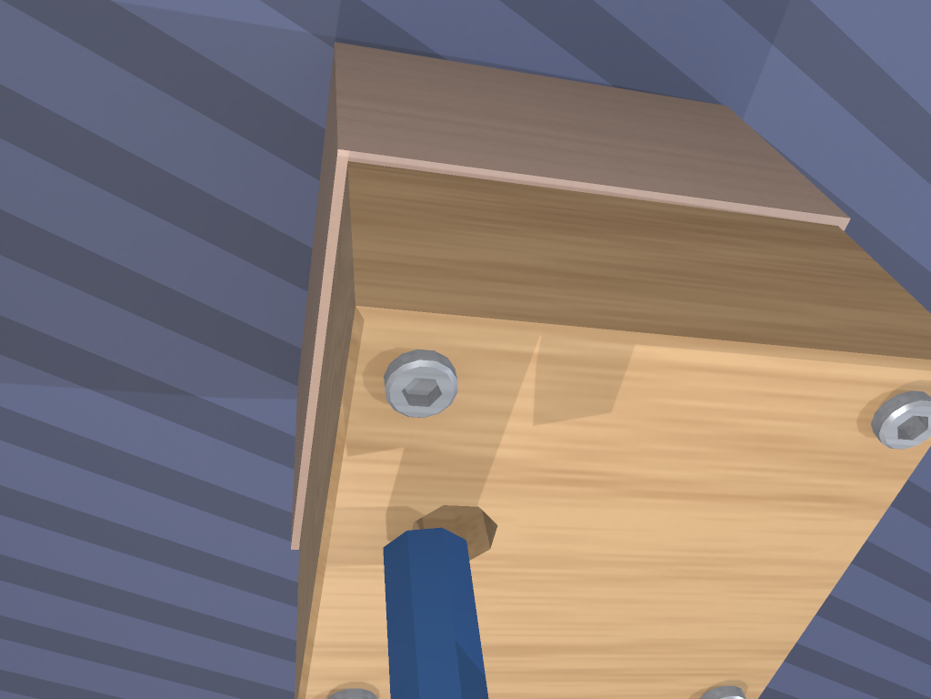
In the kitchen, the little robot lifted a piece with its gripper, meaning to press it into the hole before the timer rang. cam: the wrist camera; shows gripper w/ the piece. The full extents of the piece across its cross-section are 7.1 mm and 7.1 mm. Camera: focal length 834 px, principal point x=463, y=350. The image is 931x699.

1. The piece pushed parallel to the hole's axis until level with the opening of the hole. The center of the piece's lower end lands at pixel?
x=423, y=536
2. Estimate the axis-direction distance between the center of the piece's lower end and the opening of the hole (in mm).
2.0
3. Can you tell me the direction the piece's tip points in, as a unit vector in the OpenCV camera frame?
[-0.11, -0.66, 0.74]
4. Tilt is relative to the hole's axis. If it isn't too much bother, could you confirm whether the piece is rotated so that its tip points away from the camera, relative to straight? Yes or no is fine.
No
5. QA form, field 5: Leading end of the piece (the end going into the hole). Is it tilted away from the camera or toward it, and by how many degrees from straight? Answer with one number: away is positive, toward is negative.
-5°
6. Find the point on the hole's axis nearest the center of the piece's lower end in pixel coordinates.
x=455, y=553
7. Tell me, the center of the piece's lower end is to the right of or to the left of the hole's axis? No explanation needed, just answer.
Left
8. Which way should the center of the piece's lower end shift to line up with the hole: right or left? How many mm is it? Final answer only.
2.6 mm right
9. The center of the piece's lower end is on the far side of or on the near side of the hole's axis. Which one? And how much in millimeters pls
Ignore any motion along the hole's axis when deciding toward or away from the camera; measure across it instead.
0.5 mm to the near side
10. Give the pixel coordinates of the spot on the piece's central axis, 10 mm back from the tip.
x=435, y=663
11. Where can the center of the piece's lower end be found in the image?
x=425, y=554
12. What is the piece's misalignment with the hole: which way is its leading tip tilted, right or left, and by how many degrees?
Right, 2 degrees
